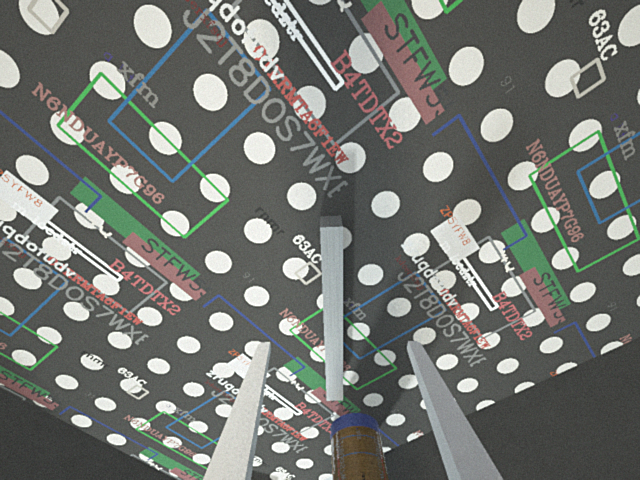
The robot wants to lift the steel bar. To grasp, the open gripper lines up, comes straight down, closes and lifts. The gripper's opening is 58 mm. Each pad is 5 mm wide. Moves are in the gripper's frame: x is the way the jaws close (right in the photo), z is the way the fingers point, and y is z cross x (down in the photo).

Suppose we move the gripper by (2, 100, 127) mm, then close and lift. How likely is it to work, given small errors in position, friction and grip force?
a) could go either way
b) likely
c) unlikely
b

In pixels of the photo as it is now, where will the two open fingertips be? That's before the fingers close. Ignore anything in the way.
(297, 321) and (359, 321)
